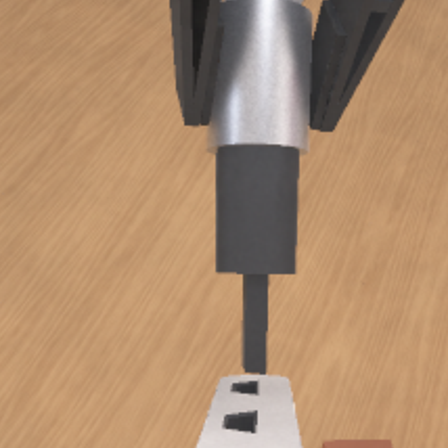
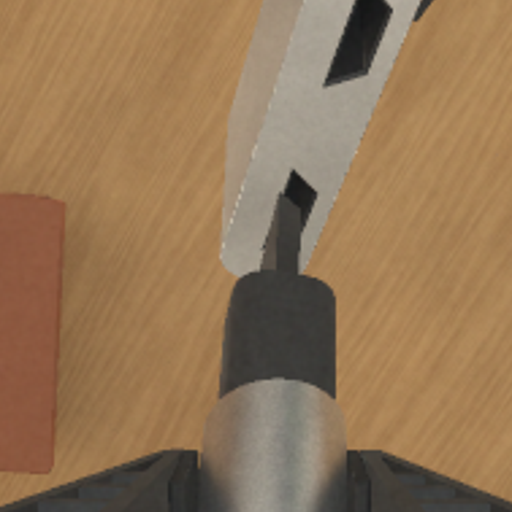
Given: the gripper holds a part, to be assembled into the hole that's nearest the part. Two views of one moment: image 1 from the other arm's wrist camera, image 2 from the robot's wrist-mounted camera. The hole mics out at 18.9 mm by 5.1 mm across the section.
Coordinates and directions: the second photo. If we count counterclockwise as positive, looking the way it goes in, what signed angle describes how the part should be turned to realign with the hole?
-5°

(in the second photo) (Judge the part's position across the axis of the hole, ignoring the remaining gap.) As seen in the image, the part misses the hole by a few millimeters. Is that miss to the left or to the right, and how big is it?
To the left, 2 mm
